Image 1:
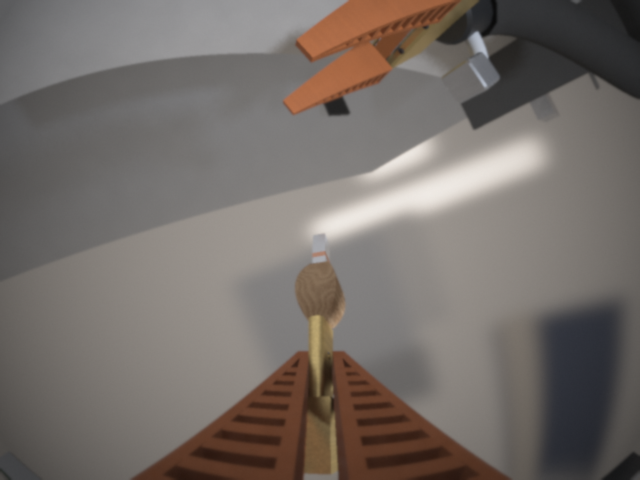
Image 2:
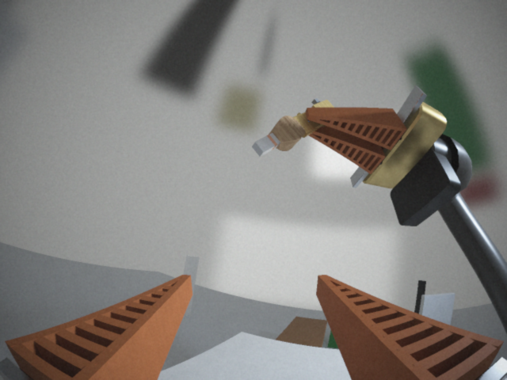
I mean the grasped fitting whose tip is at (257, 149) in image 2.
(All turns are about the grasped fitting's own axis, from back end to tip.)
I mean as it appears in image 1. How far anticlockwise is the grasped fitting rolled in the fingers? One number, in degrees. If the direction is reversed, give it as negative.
15

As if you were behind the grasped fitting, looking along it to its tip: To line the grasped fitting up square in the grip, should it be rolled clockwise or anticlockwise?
clockwise

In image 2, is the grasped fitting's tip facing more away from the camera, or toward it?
toward

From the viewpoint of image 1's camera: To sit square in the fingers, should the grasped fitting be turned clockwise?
yes

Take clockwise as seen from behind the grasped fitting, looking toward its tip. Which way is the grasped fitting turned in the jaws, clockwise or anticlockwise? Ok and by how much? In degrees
anticlockwise, 15°
